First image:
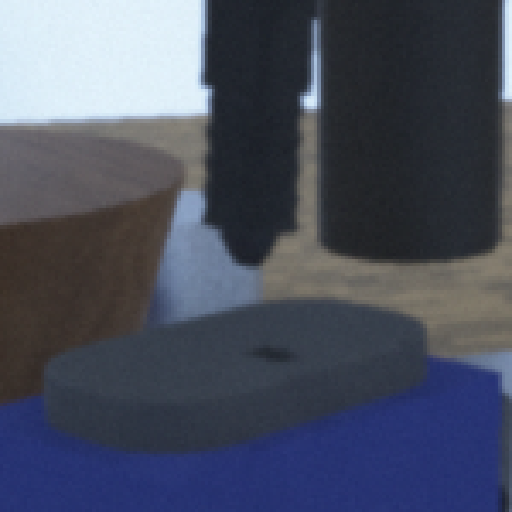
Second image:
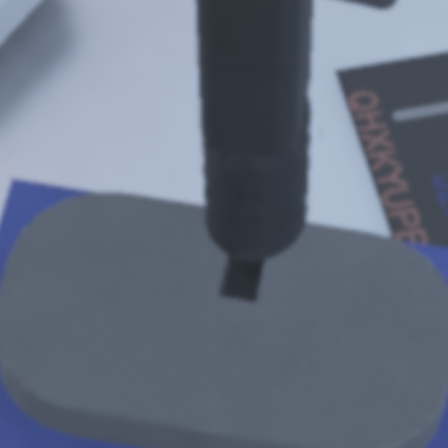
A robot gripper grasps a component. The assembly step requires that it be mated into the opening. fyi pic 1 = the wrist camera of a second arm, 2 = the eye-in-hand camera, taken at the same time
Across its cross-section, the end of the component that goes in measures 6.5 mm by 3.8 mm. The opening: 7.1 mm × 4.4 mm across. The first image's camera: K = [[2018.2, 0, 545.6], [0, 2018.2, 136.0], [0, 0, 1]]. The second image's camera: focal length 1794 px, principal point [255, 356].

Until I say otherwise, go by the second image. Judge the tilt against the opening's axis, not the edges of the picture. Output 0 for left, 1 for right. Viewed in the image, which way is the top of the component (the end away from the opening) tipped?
0
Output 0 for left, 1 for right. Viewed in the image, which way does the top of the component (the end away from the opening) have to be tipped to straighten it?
1
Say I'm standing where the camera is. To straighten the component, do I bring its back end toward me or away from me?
Toward
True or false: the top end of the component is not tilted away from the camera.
False
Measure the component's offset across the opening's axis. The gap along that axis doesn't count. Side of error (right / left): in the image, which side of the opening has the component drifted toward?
Right
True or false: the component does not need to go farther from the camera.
False
